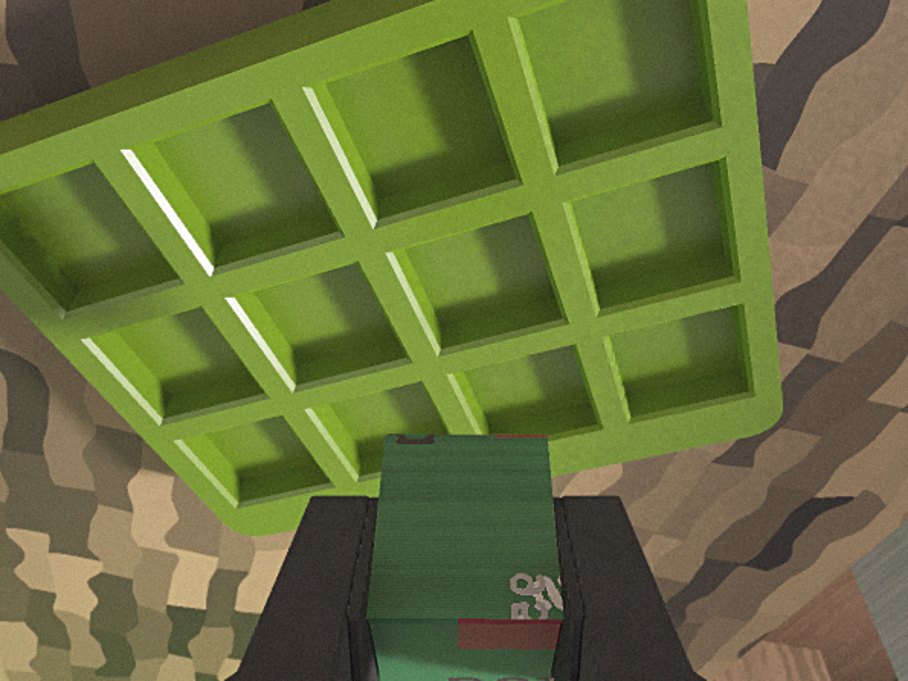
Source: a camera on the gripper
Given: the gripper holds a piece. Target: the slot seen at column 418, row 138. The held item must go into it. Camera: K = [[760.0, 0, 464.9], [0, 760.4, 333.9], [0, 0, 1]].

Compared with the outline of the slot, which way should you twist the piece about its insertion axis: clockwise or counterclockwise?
Twist it counterclockwise.

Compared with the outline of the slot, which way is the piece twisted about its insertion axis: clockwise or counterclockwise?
It's twisted clockwise.

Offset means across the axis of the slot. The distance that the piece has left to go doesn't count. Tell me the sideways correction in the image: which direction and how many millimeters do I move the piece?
Left, 10.5 mm

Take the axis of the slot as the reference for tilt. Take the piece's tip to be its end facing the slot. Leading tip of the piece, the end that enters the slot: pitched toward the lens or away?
Toward the lens

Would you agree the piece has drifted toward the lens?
No
